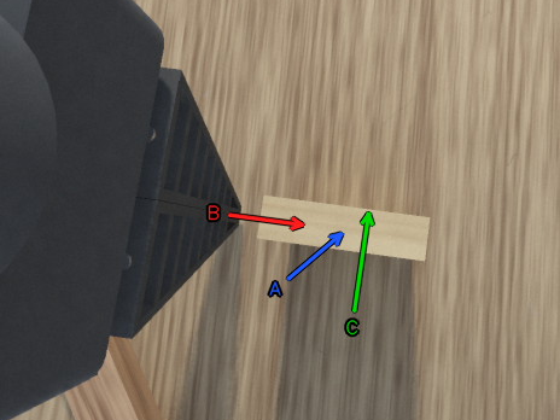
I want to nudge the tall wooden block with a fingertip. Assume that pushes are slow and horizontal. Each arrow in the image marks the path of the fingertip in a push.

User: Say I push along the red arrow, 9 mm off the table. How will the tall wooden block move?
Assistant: It slides along with almost no turn.
